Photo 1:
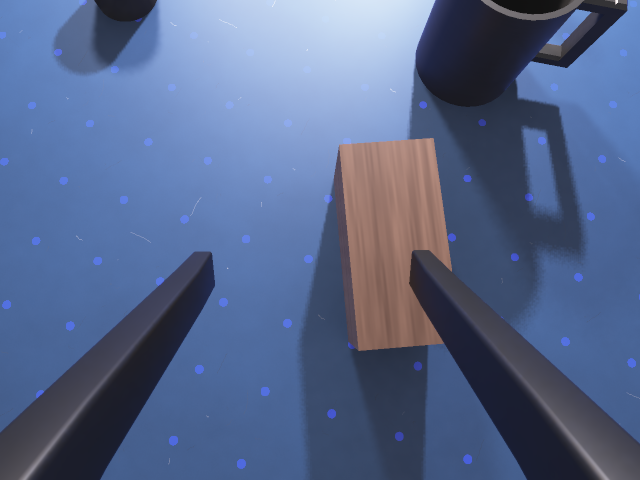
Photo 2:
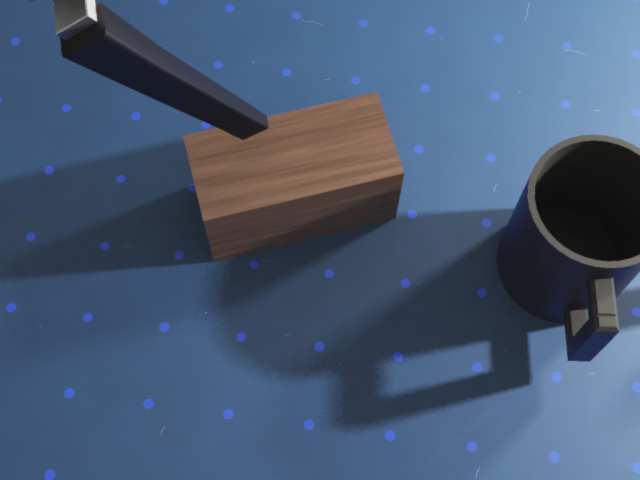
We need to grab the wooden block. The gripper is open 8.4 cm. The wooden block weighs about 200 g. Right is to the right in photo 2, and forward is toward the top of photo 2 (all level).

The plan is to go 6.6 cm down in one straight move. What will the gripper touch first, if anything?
The wooden block
